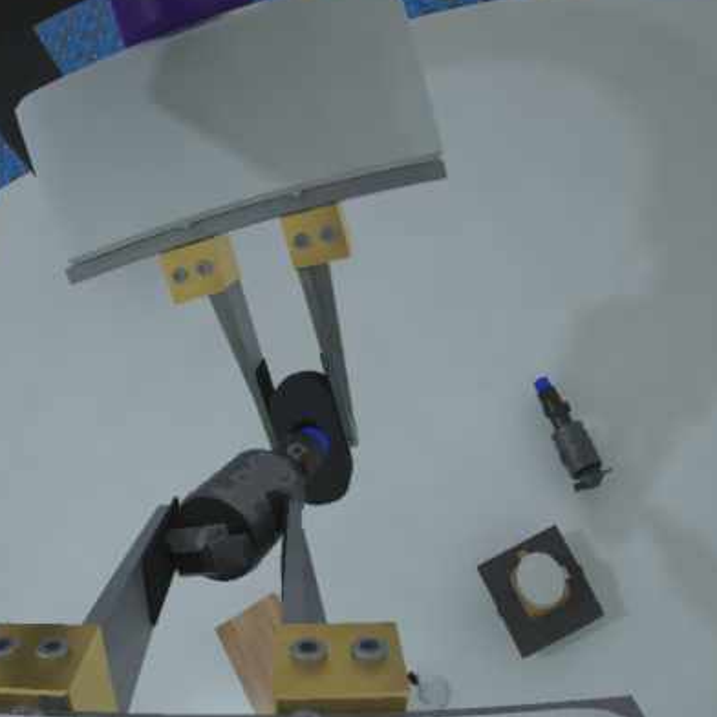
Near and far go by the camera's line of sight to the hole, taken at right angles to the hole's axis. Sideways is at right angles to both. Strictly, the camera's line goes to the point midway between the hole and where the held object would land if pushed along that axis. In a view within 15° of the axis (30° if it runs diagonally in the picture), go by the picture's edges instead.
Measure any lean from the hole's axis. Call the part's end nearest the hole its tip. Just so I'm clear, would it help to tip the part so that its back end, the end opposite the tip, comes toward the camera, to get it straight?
Yes
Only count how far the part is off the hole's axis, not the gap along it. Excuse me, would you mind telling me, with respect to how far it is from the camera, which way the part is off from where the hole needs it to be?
Too near the camera
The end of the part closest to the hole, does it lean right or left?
It leans right.
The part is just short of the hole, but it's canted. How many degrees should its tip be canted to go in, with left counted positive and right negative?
+10°
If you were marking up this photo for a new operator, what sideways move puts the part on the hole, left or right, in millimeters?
Left, 2.3 mm
